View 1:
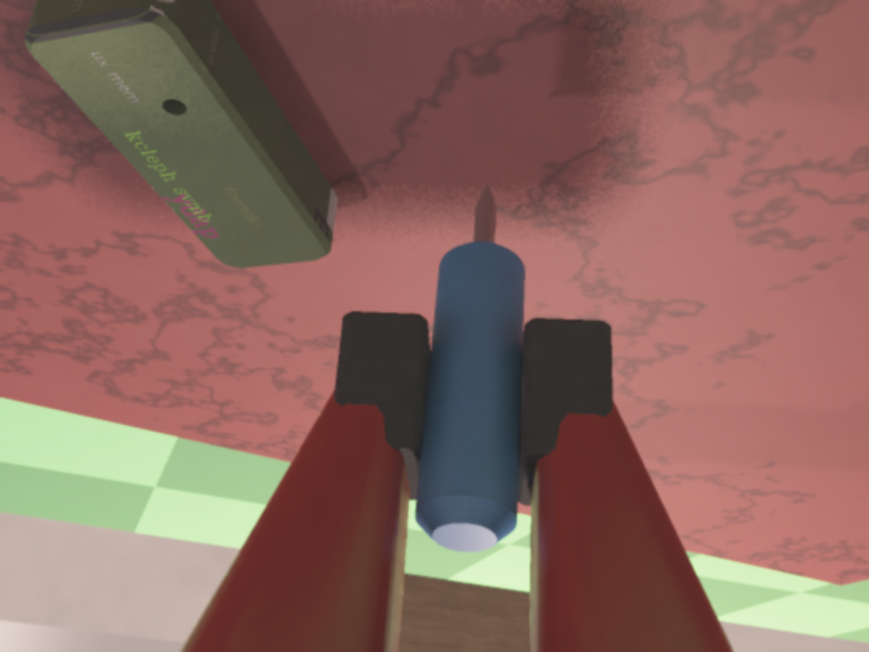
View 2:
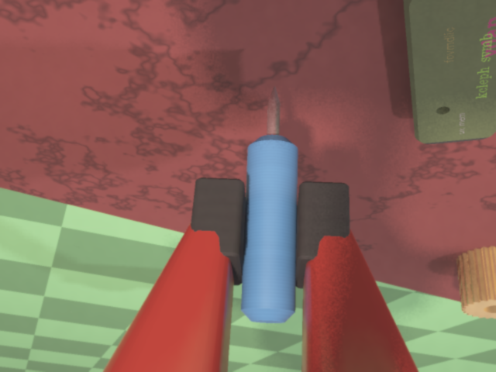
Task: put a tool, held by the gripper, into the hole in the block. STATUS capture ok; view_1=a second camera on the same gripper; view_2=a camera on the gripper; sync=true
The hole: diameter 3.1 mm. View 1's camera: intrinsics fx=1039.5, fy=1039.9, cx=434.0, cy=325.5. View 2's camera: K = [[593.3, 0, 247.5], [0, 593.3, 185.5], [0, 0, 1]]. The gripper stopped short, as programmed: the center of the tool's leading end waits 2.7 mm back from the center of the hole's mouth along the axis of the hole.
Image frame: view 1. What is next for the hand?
Swing the tool's tail end 3° to the right and 10° away from the viewer, pivoting on its tip. Move the tool 40.6 mm to the left and 3.2 mm toward the viewer. Then slide it straight in.
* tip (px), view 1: (487, 185)
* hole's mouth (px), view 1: (174, 107)
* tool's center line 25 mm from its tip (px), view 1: (477, 339)
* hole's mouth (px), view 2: (442, 110)
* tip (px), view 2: (274, 86)
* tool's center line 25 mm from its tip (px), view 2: (271, 196)
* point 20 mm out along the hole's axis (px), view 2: (451, 186)
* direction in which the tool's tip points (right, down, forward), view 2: [0.04, -0.95, 0.30]
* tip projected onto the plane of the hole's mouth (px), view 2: (275, 76)
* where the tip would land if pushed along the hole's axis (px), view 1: (488, 168)
